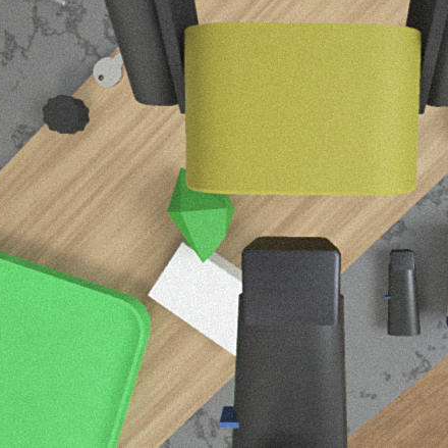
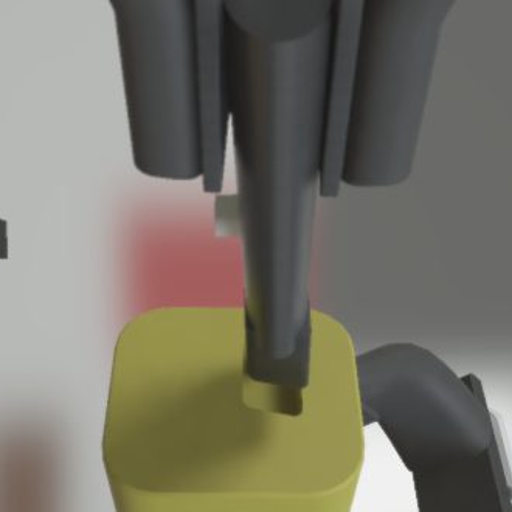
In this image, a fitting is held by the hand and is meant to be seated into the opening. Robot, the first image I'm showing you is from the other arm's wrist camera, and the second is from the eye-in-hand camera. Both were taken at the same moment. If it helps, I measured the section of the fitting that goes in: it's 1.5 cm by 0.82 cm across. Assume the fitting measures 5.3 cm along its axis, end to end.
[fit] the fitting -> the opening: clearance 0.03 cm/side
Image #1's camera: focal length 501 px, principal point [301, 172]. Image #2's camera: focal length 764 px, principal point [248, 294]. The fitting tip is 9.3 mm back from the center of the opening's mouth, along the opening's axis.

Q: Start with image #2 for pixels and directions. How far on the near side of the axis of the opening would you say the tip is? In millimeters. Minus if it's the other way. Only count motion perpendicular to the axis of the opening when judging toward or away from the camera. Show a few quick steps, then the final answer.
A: Image #2: tip at [276, 346], opening at [271, 372]
Image #1: tip at [291, 243], opening at [278, 183]
Let g be the gap along the axis, d the offset away from image #2's camera, and s the offset to the right in image #2
s ≈ 0.4 mm
In image #2 it looks 3.6 mm out along the axis: 0.58 g + 0.82 d = 3.6
In image #1 it looks 9.3 mm out along the axis: 0.99 g + 0.01 d + 0.11 s = 9.3
Solving: g = 9.4 mm, d = -2.2 mm
Answer: 2.2

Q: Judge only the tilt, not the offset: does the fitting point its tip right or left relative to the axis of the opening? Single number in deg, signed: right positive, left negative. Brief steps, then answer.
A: Tip at [276, 346]
50 mm back along its center line: [276, 11]
If it were straight, that would be at [301, 11]
The difference has a component of 24.8 px left
At about 11.1 px/mm, that's 24.8 / 11.1 = 2.2 mm
Its rear end leans asin(2.2 / 50) = 3° that way, so its tip points right
Answer: 3

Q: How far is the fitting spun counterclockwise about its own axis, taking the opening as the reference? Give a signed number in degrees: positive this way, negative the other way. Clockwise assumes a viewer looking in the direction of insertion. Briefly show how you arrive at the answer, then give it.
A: Across its tip, its midline runs from [248, 347] to [304, 346]
Matched to the opening, that would run from [248, 347] to [304, 346]
So it's rolled about 0°
Answer: 0
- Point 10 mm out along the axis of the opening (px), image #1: [277, 247]
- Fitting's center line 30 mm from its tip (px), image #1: [289, 420]
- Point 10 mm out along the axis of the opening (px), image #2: [274, 331]
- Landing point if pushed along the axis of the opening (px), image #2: [273, 384]
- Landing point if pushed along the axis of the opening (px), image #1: [292, 183]

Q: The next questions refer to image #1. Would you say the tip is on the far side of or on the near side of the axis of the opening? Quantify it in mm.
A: Near side, 0.3 mm
